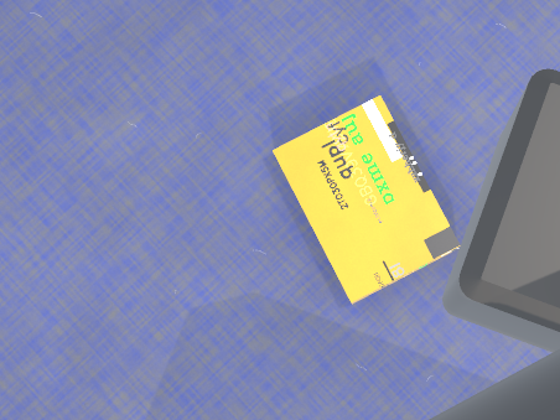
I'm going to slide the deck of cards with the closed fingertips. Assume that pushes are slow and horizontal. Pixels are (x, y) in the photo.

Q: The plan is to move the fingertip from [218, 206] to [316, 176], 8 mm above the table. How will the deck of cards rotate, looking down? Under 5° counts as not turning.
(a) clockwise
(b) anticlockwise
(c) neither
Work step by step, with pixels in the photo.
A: In the photo, it goes mostly right.
The center of mass is at [366, 200].
The push's line passes above the center of mass.
Pushing right, above the center of mass, turns it clockwise.
Answer: a
